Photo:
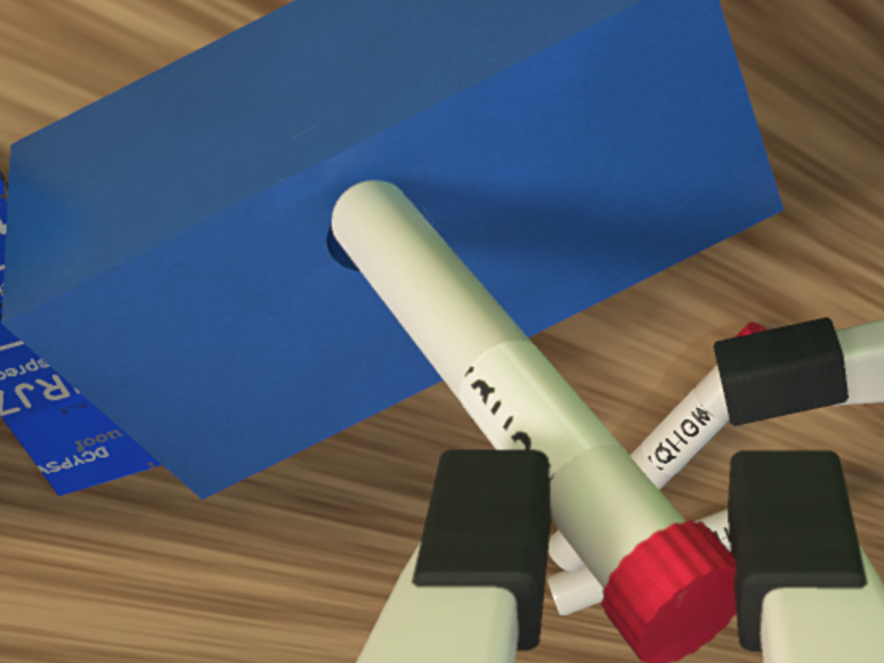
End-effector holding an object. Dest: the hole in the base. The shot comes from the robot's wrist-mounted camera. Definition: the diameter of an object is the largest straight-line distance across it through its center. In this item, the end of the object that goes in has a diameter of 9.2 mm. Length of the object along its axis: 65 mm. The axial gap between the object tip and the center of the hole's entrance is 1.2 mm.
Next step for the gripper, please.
Swing the object's back end 15° left, pivoting on its tip. Move the object 4.7 mm away from the camera. Then slide it straight in.

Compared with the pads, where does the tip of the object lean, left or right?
left

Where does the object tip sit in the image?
(366, 211)

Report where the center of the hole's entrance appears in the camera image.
(371, 237)

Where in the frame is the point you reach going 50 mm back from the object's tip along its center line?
(597, 496)

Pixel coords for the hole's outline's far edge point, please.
(380, 270)

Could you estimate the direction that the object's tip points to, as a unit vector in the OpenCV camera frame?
[-0.55, -0.60, 0.59]

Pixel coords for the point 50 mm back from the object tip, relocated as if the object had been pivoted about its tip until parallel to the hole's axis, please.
(465, 546)

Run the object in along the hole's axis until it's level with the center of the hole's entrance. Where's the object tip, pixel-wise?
(364, 205)

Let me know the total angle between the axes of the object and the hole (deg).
15°
